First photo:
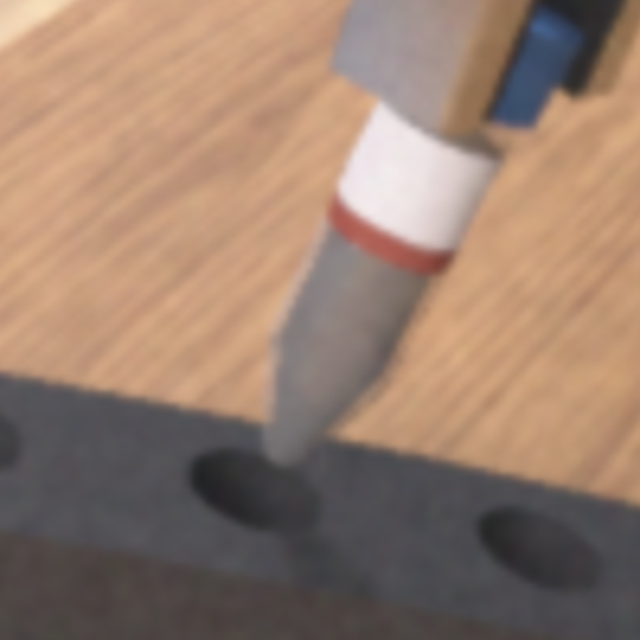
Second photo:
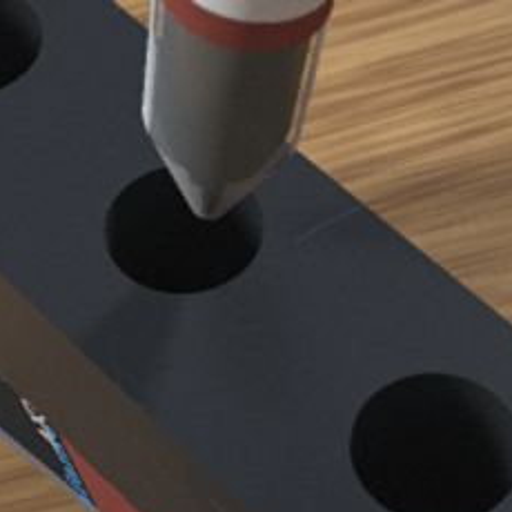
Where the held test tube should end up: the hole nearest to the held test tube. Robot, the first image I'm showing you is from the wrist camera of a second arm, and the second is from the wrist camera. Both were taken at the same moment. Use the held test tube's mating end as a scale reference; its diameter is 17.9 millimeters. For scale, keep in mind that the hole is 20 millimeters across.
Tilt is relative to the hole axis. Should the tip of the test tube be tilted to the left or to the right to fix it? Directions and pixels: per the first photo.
The tip should be tilted to the right.
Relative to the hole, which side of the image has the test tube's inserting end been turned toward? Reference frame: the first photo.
Left
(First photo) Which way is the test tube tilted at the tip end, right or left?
Left
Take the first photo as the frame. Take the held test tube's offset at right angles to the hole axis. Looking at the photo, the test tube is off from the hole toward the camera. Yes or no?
No
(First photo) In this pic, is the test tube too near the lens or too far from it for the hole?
Too far
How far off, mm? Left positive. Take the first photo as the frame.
-1.6 mm
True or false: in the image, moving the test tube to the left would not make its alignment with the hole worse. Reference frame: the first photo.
True
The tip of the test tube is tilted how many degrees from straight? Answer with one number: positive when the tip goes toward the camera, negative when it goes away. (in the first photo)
+7.5°
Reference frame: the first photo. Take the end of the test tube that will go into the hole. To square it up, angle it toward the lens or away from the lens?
Away from the lens
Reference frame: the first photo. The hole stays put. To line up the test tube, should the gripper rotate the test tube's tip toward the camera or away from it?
Rotate the tip 7.5° away from the camera.
